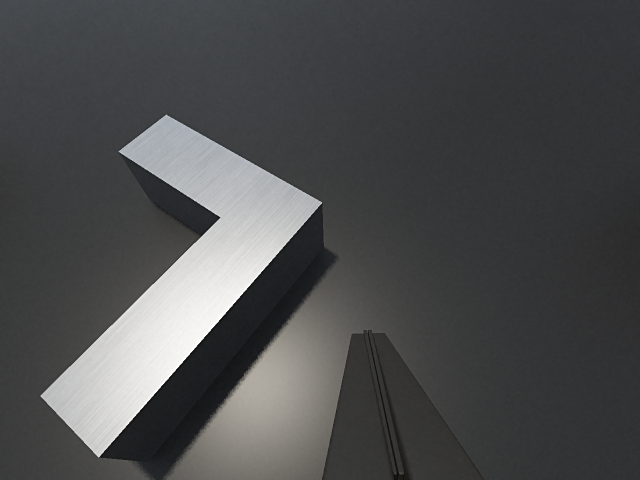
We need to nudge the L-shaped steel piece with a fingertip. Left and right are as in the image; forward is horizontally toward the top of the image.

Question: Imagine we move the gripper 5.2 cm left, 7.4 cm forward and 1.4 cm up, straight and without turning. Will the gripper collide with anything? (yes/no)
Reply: yes

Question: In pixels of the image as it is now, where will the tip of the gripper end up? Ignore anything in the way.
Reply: (198, 119)

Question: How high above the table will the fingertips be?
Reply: 3.5 cm
